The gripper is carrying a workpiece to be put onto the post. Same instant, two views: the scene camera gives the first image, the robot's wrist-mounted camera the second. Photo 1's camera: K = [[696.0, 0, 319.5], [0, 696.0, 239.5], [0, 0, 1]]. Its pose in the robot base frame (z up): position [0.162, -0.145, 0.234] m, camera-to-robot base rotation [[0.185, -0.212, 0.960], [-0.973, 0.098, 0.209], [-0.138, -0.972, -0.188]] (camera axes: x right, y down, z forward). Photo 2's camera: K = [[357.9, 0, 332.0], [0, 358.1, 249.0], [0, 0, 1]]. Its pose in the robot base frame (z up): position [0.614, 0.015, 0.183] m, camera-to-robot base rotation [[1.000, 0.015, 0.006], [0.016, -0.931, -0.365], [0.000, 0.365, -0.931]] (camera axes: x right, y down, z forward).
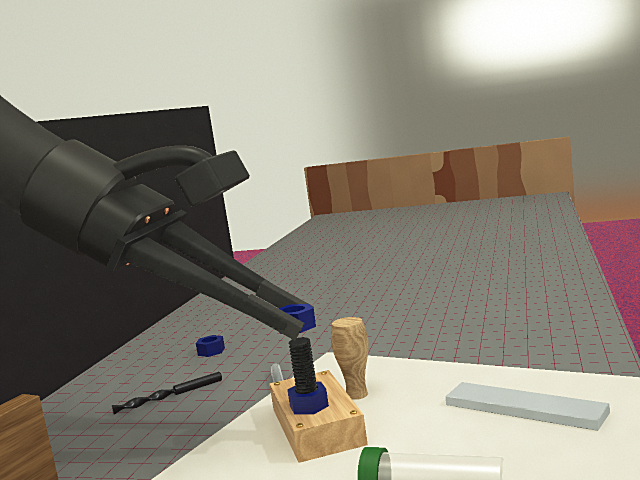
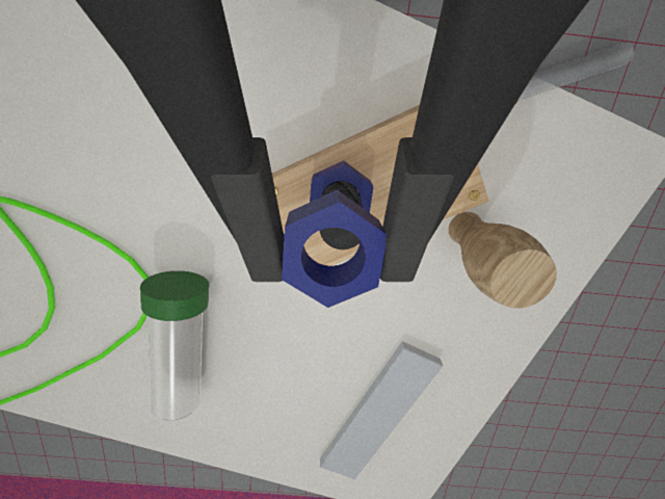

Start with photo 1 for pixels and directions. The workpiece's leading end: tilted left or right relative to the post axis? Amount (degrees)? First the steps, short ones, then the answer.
Leading end at (296, 327)
10 mm back along its center line: (294, 314)
If it were straight, that would be at (293, 314)
The difference has a component of 0.2 px right
At about 1.44 px/mm, that's 0.2 / 1.44 = 0.1 mm
Its tail end leans asin(0.1 / 10) = 1° that way, so its leading end points left
Final answer: left, 1°

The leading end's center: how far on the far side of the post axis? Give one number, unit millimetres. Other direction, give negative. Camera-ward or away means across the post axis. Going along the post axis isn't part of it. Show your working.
Photo 1: leading end at (296, 327), post at (299, 340)
Photo 2: leading end at (331, 239), post at (343, 228)
Let g be the gap along the axis, d the offset away from photo 1's camera, and s the offset to the right in photo 1
s ≈ -0.9 mm
In photo 1 it looks 9.2 mm out along the axis: 0.95 g + 0.32 d = 9.2
In photo 2 it looks -3.6 mm across the axis (right is positive): 0.99 d + 0.15 s = -3.6
Solving: g = 10.9 mm, d = -3.5 mm
Final answer: -3.5
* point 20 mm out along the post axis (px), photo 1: (295, 313)
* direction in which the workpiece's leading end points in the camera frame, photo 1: [0.12, 0.98, 0.15]
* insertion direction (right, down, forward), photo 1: [0.14, 0.97, 0.19]
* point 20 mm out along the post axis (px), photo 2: (345, 251)
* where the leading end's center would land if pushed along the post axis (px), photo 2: (331, 228)
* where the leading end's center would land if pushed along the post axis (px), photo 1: (298, 342)

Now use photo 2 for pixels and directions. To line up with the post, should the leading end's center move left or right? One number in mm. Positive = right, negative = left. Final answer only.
3.6

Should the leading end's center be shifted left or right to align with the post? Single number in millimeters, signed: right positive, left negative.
3.6
